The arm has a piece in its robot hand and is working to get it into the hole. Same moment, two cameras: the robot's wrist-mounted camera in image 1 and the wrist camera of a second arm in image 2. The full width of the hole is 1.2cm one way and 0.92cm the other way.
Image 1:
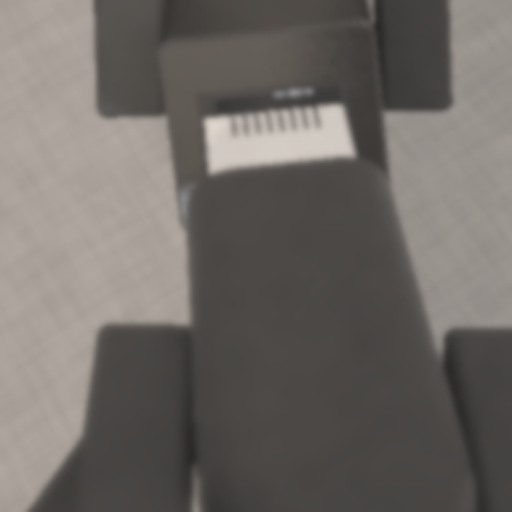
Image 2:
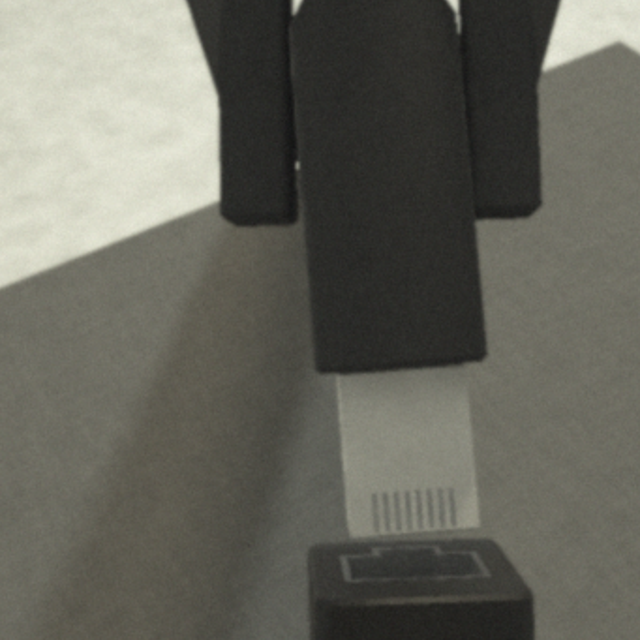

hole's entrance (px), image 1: (276, 130)
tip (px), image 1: (276, 145)
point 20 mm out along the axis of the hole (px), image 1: (279, 225)
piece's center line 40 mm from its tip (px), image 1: (326, 453)
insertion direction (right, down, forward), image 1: [0.04, -0.19, 0.98]
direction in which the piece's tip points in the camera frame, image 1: [-0.03, -0.31, 0.95]
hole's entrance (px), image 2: (413, 566)
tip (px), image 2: (412, 530)
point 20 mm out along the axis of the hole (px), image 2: (409, 351)
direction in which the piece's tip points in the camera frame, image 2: [0.08, 0.99, -0.10]
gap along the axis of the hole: 3 mm
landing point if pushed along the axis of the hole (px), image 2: (413, 566)
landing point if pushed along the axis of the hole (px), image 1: (276, 130)

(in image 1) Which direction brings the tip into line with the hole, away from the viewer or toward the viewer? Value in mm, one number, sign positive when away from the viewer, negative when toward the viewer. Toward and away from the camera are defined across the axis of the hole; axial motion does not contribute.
0

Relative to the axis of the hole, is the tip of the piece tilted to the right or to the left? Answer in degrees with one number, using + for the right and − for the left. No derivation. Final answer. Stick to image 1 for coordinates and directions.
-3.6

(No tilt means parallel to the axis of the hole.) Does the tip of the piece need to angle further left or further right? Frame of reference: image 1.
Further right

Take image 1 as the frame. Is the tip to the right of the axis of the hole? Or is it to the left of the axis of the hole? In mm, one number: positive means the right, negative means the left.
0

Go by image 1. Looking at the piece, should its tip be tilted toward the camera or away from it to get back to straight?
away

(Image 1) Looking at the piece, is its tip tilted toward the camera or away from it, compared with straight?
toward
